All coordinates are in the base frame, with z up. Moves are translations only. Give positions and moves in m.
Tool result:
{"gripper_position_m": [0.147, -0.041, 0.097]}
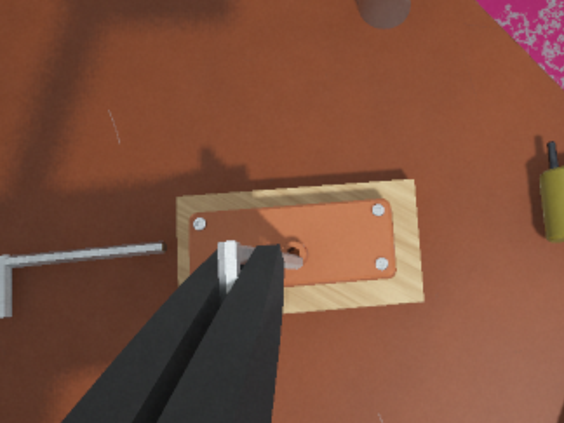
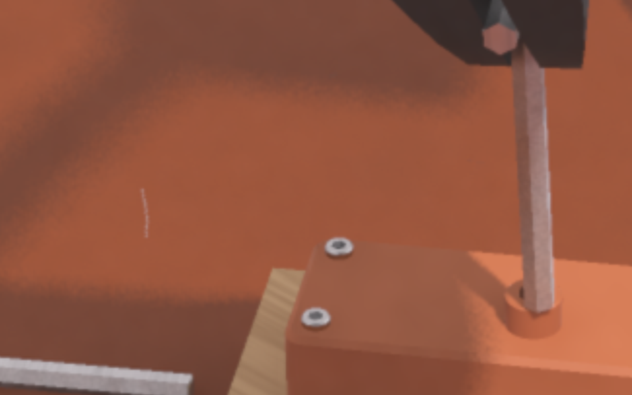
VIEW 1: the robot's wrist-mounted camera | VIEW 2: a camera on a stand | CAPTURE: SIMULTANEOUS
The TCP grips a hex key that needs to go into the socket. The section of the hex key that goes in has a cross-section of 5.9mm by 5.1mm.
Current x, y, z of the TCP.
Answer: [0.147, -0.041, 0.097]
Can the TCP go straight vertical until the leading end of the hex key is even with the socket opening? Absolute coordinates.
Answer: [0.147, -0.041, 0.097]
